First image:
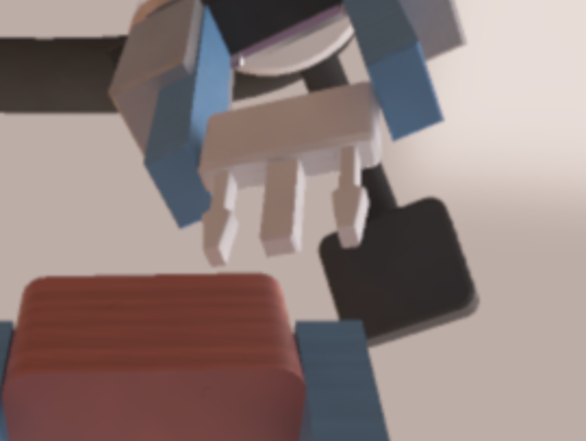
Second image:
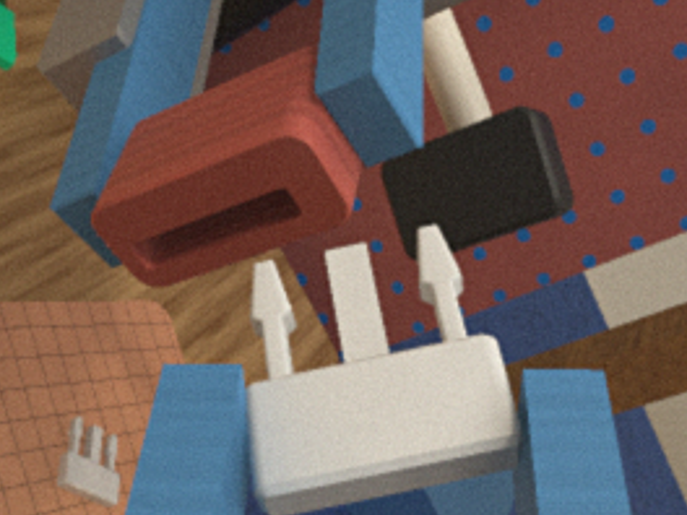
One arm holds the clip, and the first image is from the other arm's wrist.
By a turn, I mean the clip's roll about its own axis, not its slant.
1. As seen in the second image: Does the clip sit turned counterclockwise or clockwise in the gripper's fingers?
Counterclockwise
